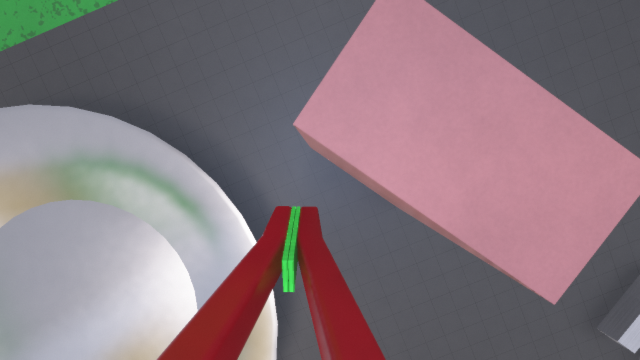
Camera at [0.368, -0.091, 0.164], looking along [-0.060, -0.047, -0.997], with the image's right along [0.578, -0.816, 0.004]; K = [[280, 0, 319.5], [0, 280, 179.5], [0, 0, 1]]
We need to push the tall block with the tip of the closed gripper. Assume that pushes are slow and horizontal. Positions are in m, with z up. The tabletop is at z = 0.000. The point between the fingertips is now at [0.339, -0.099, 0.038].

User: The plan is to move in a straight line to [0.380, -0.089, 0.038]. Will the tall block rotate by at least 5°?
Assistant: Yes.

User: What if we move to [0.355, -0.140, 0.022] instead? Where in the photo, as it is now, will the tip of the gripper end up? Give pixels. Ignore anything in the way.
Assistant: [381, 232]

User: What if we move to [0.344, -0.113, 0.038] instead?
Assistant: [326, 228]

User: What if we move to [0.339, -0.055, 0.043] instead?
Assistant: [213, 164]

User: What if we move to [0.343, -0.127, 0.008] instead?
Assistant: [345, 230]

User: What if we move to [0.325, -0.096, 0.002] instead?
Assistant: [283, 223]

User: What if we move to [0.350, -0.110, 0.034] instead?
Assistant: [328, 212]

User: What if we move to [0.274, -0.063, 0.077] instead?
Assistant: [83, 342]
